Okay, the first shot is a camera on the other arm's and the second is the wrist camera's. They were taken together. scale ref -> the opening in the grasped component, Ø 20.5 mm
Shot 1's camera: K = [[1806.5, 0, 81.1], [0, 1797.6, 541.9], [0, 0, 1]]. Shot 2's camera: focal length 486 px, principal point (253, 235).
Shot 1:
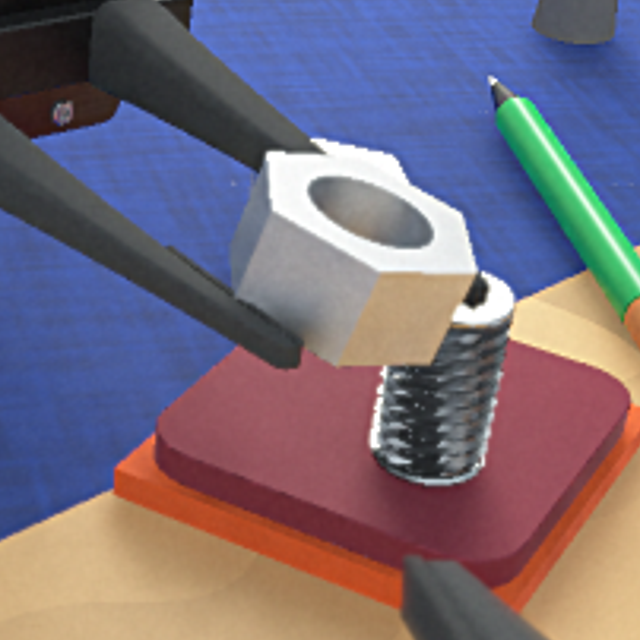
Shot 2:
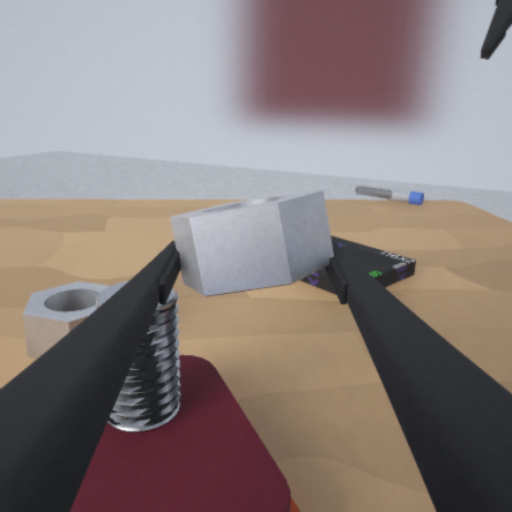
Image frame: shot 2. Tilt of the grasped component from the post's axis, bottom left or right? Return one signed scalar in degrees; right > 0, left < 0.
10
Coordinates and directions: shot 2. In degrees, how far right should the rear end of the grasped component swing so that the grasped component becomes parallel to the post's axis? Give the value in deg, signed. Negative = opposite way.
10
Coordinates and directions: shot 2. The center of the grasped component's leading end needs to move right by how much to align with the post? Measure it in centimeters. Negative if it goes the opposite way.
-2.88
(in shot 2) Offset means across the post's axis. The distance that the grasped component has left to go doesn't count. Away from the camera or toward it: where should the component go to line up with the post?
Away from it
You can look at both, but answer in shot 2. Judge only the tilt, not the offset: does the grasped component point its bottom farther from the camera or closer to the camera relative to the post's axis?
Closer
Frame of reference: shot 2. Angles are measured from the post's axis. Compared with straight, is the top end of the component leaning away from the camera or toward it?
Away
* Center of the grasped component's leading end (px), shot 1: (327, 305)
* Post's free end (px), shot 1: (457, 293)
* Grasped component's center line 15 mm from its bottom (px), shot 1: (365, 222)
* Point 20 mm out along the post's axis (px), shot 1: (478, 182)
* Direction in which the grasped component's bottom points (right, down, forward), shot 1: [-0.30, 0.75, 0.59]
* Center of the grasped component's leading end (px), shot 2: (257, 273)
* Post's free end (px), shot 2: (137, 293)
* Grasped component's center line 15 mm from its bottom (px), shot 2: (246, 212)
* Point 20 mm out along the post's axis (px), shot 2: (133, 214)
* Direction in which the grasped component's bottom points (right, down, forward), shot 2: [0.18, 0.98, 0.12]
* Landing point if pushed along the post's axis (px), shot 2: (256, 296)
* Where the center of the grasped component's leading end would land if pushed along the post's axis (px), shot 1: (322, 338)
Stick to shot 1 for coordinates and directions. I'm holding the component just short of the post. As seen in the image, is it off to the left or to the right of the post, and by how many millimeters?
To the left, 19.9 mm
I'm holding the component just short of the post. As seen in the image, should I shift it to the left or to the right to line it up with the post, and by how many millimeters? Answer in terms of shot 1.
To the right, 19.9 mm
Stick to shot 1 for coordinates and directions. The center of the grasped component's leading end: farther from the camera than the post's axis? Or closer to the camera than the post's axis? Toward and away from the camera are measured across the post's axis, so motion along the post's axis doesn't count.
Closer
